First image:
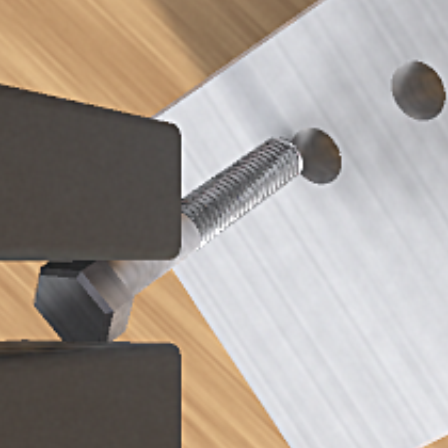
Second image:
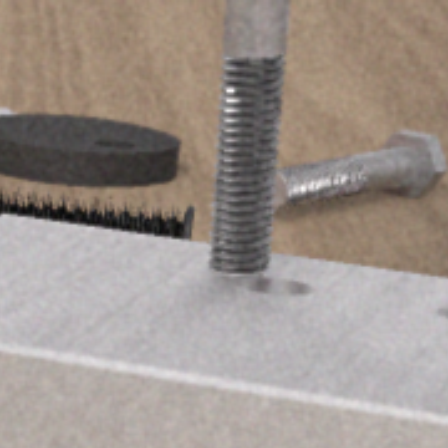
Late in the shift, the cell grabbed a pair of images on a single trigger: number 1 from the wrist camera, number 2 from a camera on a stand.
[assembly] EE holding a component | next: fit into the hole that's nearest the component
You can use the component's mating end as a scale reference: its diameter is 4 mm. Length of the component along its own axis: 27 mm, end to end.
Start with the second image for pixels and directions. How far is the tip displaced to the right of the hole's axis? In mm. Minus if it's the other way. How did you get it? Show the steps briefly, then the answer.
Tip at (238,270), hole at (274,286)
Gap along the axis ≈ 0.4 mm
Pushed straight in, it lands at (237,275)
Its miss has a component of 38.4 px to the left
Scale that way ≈ 16.16 px/mm
Offset = 38.4 / 16.16 = 2.4 mm
Answer: -2.4
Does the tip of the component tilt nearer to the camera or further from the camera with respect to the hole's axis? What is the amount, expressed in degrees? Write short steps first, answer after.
Tip at (238,270)
10 mm back along its center line: (249,118)
If it were straight, that would be at (262,115)
The difference has a component of 2.7 px nearer to the camera
At about 2.58 px/mm, that's 2.7 / 2.58 = 1.0 mm
Its rear end leans asin(1.0 / 10) = 6° that way, so its tip points further from the camera
Answer: Further, 6°
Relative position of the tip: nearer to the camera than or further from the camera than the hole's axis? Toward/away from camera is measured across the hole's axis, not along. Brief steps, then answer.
The second image: tip at (238,270), hole at (274,286)
The first image: tip at (283,157), hole at (315,156)
Let g be the gap along the axis, d the offset away from the second image's camera, and s the offset to the right in the second image
s ≈ -2.4 mm
In the second image it looks 0.8 mm out along the axis: 0.98 g + 0.21 d = 0.8
In the first image it looks -1.1 mm across the axis (down is positive): -0.96 d - 0.28 s = -1.1
Solving: g = 0.4 mm, d = 1.8 mm
Answer: Further
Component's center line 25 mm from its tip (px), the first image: (87,297)
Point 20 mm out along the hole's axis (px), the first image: (157,233)
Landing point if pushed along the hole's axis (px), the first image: (286,155)
